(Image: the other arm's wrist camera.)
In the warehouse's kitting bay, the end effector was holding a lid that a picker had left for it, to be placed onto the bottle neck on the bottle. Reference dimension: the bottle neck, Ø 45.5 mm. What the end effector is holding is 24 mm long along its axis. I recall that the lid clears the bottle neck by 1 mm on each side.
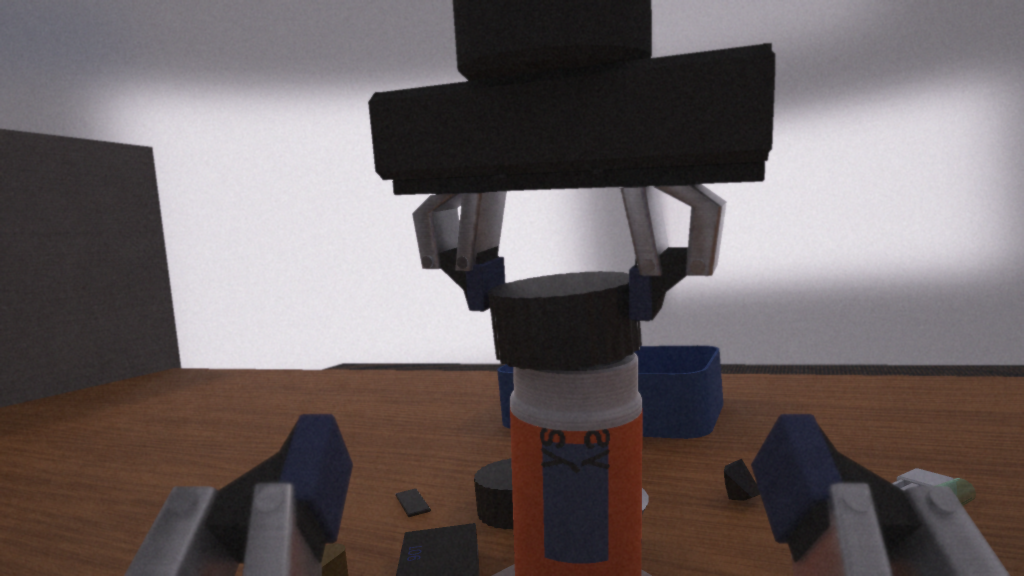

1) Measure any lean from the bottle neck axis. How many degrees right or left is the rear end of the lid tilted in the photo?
5° left.
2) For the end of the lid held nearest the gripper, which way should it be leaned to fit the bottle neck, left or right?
right
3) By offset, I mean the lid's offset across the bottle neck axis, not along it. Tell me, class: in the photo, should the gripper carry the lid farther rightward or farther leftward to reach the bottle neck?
It should carry it farther rightward.
